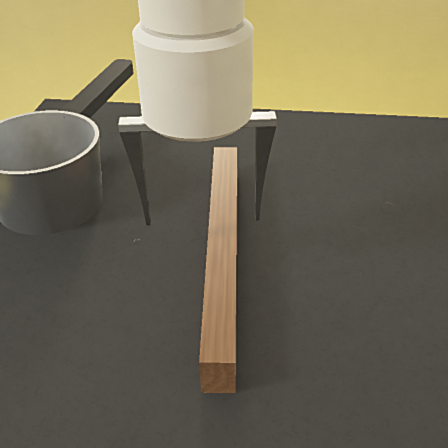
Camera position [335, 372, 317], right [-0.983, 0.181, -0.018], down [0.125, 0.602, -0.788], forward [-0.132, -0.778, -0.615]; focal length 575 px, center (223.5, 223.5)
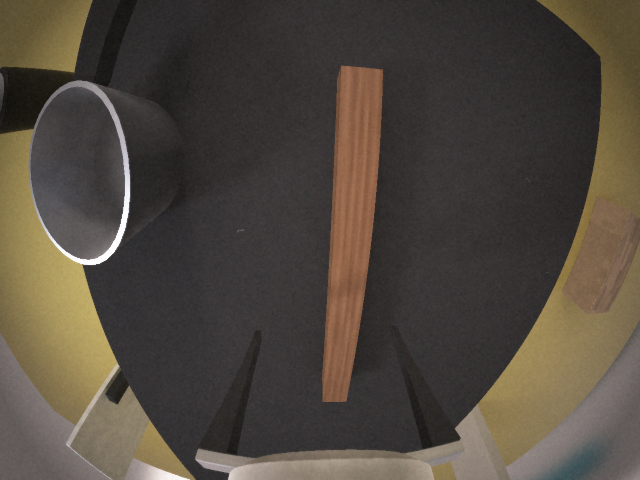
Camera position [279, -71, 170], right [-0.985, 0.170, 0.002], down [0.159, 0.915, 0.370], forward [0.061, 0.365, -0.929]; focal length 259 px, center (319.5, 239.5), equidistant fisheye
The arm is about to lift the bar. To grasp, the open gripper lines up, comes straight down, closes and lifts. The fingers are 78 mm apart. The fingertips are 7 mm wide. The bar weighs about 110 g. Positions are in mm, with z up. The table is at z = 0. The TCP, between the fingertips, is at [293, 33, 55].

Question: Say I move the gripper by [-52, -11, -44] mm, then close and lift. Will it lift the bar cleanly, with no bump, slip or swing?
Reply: No.

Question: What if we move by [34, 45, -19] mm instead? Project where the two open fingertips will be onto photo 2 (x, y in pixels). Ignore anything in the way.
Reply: [242, 362] and [341, 363]

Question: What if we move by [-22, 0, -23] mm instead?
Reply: [298, 307] and [413, 301]

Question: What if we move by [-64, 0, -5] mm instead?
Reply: [367, 314] and [479, 302]

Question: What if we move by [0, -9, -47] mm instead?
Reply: [269, 282] and [375, 278]

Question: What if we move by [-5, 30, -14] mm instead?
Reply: [283, 350] and [393, 345]
